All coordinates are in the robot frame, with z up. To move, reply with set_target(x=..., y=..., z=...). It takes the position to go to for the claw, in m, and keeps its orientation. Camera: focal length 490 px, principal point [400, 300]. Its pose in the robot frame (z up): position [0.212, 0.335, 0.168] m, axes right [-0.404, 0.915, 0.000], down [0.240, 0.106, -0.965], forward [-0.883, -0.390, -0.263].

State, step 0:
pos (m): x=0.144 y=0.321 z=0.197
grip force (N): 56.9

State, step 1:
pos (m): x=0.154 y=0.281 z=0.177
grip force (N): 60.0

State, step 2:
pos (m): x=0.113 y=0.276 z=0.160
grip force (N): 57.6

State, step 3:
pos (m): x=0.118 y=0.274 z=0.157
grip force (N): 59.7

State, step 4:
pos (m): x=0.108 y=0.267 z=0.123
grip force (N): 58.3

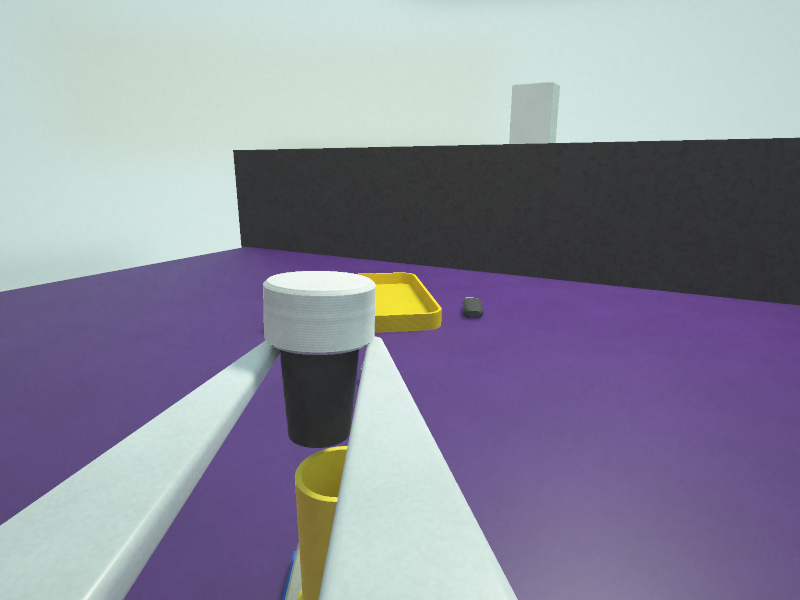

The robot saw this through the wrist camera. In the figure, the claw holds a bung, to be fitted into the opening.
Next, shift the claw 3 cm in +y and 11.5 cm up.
set_target(x=0.108, y=0.297, z=0.238)
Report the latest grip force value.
58.3 N
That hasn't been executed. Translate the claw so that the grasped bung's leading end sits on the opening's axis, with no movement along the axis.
set_target(x=0.112, y=0.276, z=0.123)
